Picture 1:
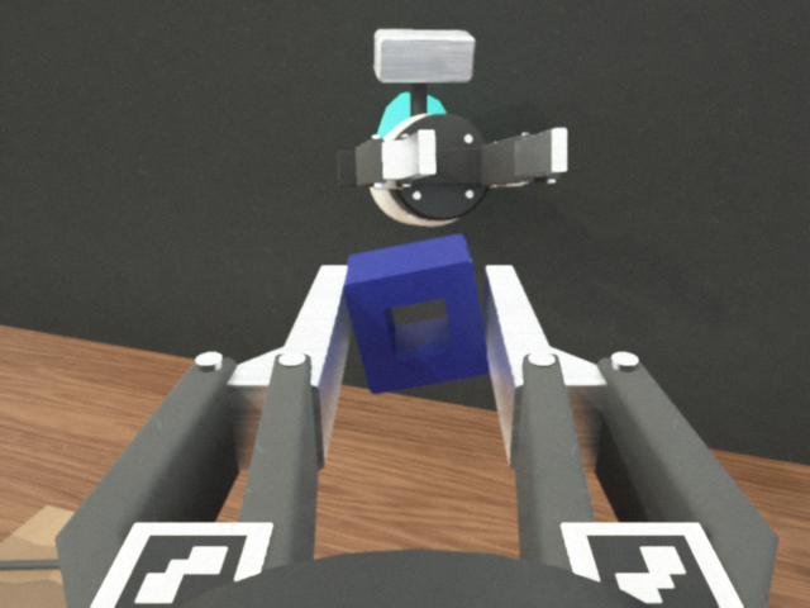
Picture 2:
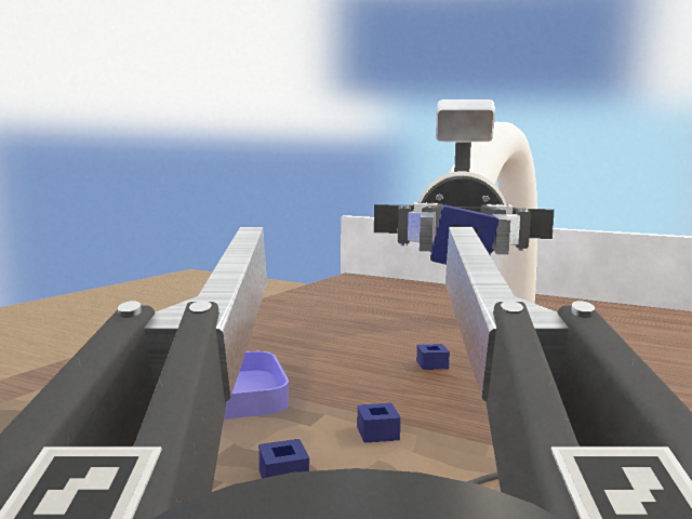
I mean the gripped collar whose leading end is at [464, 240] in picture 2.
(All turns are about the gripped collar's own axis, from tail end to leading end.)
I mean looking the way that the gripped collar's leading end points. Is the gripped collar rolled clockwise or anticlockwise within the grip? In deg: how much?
anticlockwise, 11.0°
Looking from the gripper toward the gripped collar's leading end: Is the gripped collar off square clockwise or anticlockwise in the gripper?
anticlockwise
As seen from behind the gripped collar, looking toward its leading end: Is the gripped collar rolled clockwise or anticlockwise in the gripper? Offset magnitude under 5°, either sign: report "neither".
anticlockwise
